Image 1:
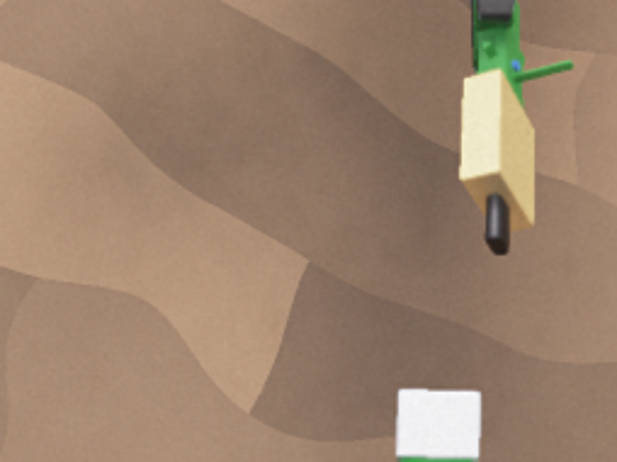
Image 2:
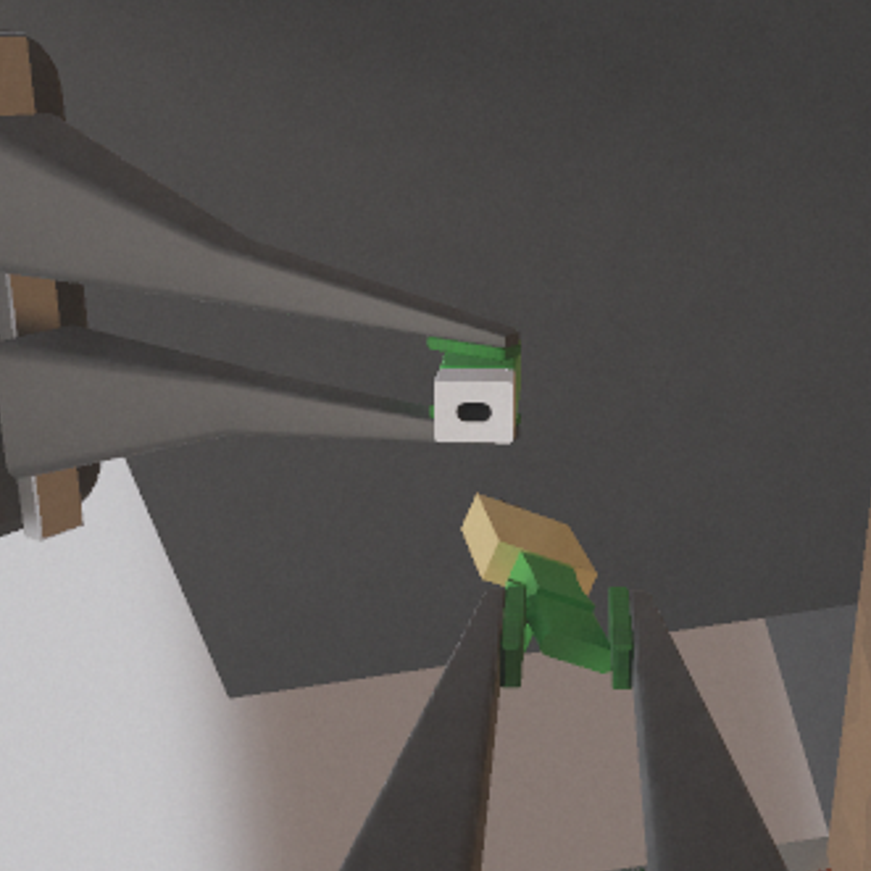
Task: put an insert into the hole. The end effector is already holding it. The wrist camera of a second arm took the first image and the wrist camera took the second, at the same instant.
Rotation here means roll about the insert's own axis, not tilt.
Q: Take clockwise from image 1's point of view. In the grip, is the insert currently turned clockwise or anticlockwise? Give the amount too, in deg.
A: 24° anticlockwise

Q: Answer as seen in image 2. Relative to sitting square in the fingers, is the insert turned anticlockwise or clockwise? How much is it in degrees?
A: 24° clockwise

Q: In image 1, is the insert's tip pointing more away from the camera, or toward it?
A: Toward

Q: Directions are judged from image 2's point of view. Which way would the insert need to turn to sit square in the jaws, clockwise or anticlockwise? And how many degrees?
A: 24° anticlockwise
